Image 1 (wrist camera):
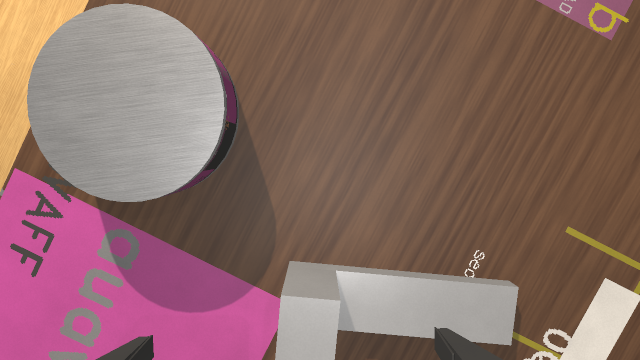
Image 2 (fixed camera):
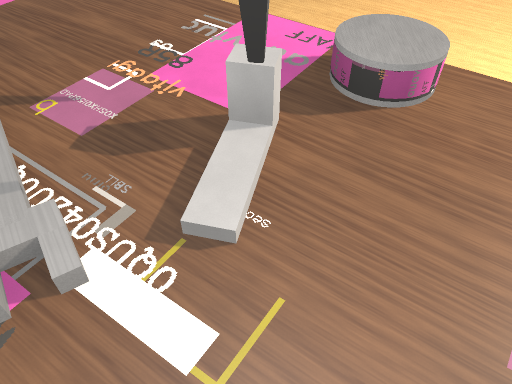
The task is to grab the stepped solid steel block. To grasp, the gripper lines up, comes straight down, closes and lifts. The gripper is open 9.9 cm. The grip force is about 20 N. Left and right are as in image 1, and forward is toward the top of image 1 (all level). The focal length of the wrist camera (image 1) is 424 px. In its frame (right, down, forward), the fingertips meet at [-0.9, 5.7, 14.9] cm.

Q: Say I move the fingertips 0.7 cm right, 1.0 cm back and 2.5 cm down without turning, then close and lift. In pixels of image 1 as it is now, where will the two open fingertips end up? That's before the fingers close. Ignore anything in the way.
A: [194, 341] and [433, 335]

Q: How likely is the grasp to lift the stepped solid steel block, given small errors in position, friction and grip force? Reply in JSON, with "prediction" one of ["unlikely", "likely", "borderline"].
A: {"prediction": "borderline"}
